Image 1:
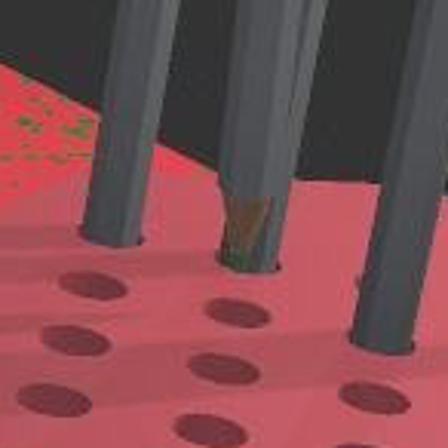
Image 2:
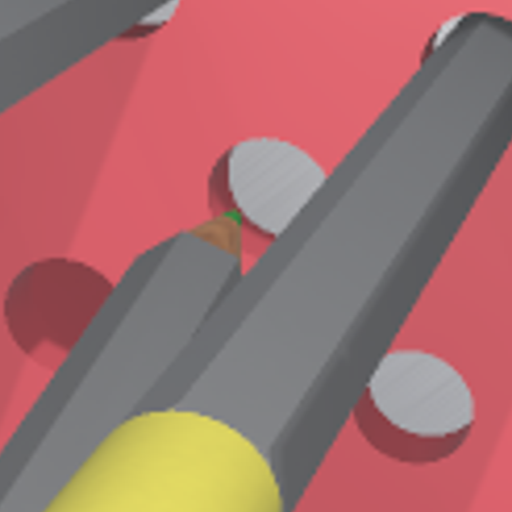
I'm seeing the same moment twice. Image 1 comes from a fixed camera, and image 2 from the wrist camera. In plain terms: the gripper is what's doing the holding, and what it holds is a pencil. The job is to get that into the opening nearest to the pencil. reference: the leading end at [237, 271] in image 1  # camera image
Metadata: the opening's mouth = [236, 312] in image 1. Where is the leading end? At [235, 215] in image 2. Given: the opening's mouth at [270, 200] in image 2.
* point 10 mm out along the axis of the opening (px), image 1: [247, 250]
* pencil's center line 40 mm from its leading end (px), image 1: [267, 21]
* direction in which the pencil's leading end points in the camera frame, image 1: [-0.06, 0.88, 0.47]
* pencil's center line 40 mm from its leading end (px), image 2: [87, 451]
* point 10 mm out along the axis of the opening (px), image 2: [239, 234]
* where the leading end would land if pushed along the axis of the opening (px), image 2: [254, 194]
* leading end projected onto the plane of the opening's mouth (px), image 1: [230, 309]
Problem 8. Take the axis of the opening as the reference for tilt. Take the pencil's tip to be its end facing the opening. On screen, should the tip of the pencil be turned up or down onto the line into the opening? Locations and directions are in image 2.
down
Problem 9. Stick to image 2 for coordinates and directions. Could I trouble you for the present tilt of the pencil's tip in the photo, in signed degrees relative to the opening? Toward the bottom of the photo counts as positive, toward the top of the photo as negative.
-7°
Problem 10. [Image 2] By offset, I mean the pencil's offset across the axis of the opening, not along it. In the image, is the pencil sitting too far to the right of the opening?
No
